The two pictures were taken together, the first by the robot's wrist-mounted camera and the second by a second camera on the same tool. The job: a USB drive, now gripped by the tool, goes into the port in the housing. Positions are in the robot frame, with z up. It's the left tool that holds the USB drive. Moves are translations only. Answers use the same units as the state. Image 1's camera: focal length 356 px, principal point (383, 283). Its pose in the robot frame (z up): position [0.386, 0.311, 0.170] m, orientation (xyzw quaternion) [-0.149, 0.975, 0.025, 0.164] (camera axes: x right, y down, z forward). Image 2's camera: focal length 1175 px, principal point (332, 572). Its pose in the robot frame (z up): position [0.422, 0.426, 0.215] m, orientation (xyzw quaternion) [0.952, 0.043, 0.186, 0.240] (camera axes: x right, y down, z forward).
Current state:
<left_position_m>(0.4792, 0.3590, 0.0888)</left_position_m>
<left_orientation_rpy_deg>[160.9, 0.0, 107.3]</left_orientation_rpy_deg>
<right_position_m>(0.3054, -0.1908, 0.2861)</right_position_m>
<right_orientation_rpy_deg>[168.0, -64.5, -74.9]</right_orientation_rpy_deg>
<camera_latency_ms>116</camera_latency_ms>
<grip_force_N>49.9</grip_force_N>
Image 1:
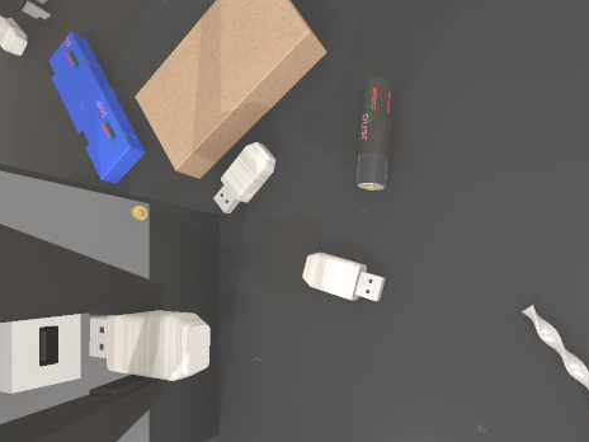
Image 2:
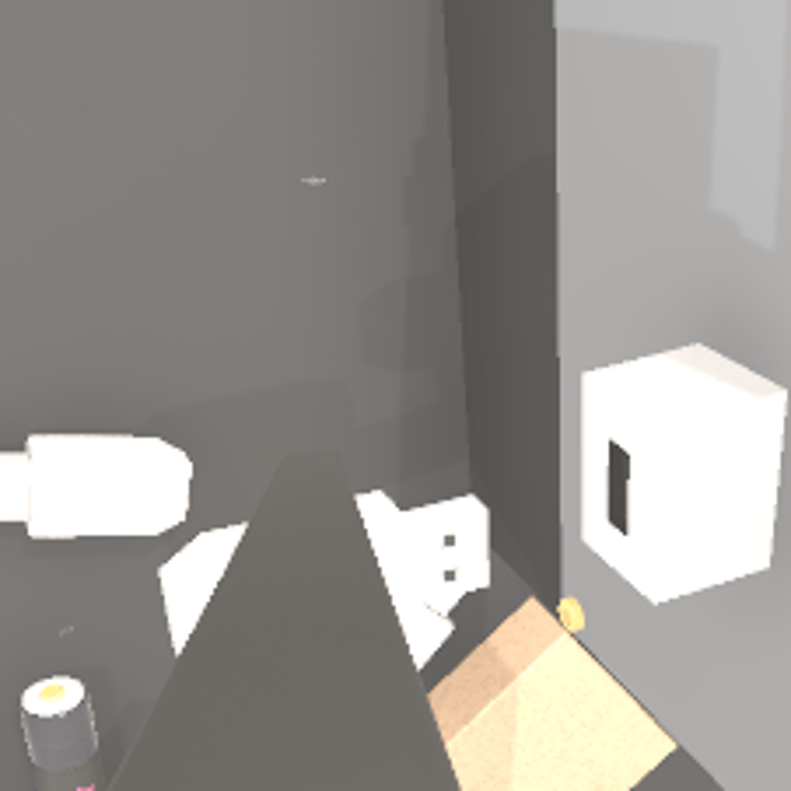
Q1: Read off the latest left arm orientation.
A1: [160.9, 0.0, 107.3]

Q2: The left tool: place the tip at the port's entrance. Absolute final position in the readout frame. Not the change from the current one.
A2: (0.4962, 0.3682, 0.0915)

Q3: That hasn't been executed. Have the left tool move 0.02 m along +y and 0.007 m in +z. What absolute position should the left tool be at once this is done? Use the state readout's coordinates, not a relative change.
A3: (0.4792, 0.3790, 0.0958)
